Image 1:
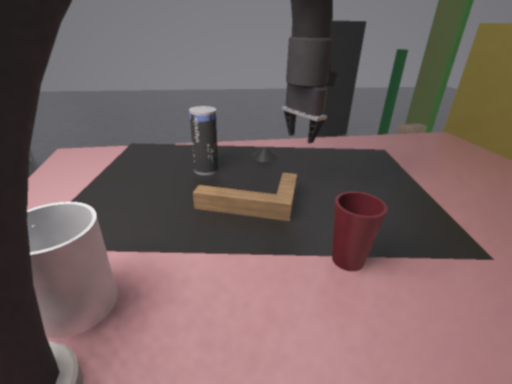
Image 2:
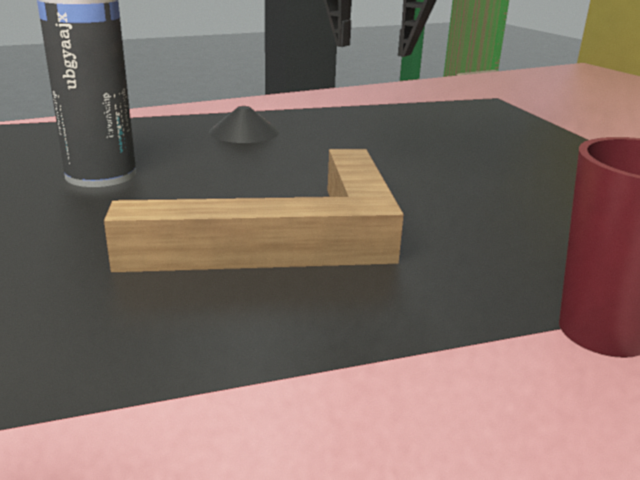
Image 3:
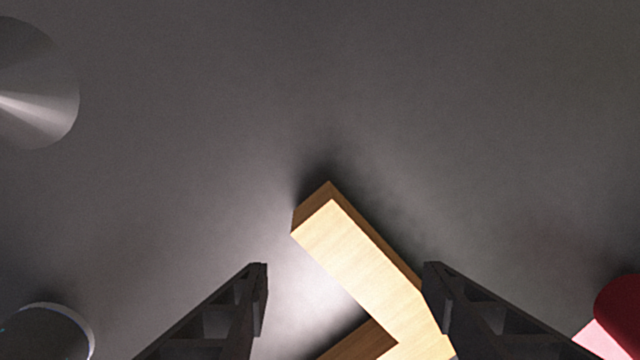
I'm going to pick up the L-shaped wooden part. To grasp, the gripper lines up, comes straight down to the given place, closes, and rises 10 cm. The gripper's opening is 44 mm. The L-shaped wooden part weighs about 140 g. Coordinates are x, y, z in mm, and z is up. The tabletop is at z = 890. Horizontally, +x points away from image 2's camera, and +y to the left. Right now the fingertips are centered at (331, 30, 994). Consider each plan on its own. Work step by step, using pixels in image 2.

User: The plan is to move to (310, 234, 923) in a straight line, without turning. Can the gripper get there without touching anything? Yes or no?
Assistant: Path of the gripper's tip: (373, 50) to (81, 148)
Height above the table: 104 mm to 33 mm
After 150 mm, the body of the gripper hits the can at (108, 38).
Answer: No

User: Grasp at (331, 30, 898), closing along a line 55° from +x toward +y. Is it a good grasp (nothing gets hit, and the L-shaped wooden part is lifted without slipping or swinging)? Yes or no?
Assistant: Open fingertips: (340, 173) and (389, 186)
Their height above the table: 8 mm
Way in: clear.
The fingers overlap it by 25 mm from their tips.
They meet a corner or a slope.
That's too steep for friction to hold.
Answer: No

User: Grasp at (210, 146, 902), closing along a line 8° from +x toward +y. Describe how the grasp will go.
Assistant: Open fingertips: (182, 226) and (179, 260)
Their height above the table: 12 mm
Way in: clear.
The fingers overlap it by 21 mm from their tips.
Width at the pads: 26 mm
Once gripped, the pads press on it head-on.
Weight: about 140 g
Center of mass: (295, 217), 73 mm horizontally from the middle of where it's gripped
The pads can hold that.
Answer: It's held firmly, and lifts cleanly.

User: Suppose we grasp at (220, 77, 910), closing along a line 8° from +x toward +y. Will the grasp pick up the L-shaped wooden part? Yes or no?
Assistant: Open fingertips: (294, 210) and (303, 242)
Their height above the table: 20 mm
Way in: clear.
The fingers overlap it by 12 mm from their tips.
Width at the pads: 27 mm
Once gripped, the pads press on it head-on.
Weight: about 140 g
Center of mass: (295, 217), 21 mm horizontally from the middle of where it's gripped
The pads can hold that.
Answer: Yes

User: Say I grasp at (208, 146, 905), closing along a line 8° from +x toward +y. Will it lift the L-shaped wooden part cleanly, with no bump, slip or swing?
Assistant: Open fingertips: (181, 222) and (177, 256)
Their height above the table: 15 mm
Way in: clear.
The fingers overlap it by 17 mm from their tips.
Width at the pads: 27 mm
Once gripped, the pads press on it head-on.
Weight: about 140 g
Center of mass: (295, 217), 73 mm horizontally from the middle of where it's gripped
The pads can hold that.
Answer: Yes

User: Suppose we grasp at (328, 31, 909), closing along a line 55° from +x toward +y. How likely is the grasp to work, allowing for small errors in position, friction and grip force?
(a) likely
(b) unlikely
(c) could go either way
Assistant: Open fingertips: (339, 160) and (389, 173)
Their height above the table: 19 mm
Way in: clear.
The fingers overlap it by 13 mm from their tips.
They meet a corner or a slope.
That's too steep for friction to hold.
Answer: b

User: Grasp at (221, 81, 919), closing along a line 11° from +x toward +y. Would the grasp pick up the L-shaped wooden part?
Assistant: Open fingertips: (286, 197) and (298, 227)
Their height above the table: 29 mm
Way in: clear.
The fingers overlap it by 3 mm from their tips.
Width at the pads: 27 mm
Once gripped, the pads press on it head-on.
Weight: about 140 g
Center of mass: (295, 217), 22 mm horizontally from the middle of where it's gripped
The pads can hold that.
Answer: Yes.
